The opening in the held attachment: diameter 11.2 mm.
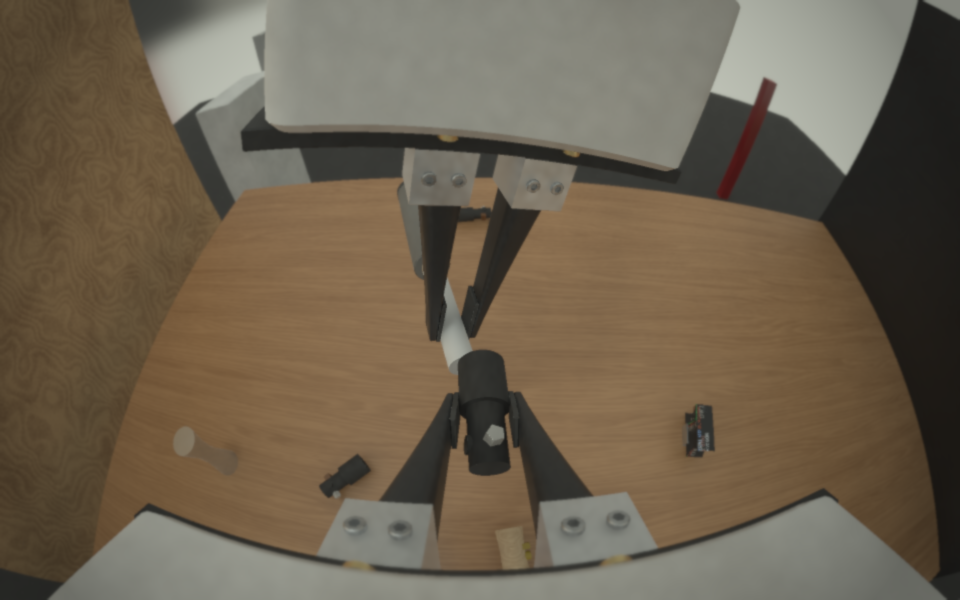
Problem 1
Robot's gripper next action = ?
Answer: Tilt the held attachment's back end 12° to the right and 2° away from the viewer, pivoting on its leading end. Shift the held attachment 7 mm to the left and 1 mm away from the viewer. Then guide it straight on.
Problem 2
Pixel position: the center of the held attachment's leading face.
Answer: (480, 363)
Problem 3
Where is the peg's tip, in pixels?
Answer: (462, 366)
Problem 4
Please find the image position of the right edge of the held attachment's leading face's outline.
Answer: (503, 359)
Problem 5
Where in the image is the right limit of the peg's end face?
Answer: (476, 361)
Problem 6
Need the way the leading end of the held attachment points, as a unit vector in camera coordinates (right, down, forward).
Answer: [-0.06, -0.68, 0.73]
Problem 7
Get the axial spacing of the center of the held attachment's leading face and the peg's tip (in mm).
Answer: 2 mm
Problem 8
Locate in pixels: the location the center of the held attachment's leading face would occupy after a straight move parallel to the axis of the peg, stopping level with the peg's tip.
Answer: (479, 358)
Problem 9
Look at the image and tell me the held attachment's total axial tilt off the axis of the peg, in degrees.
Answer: 12°
